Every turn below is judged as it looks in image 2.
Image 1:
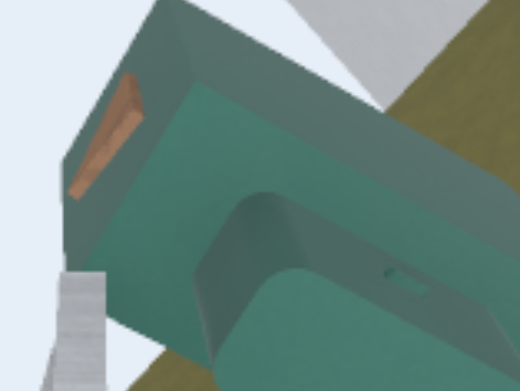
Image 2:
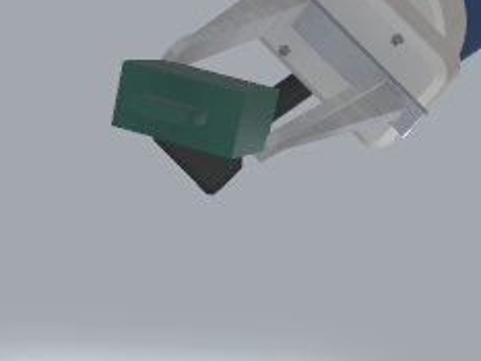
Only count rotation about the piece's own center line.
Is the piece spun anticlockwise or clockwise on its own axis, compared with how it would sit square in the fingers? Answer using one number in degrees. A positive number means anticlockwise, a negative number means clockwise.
30

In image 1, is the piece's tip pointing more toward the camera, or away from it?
away
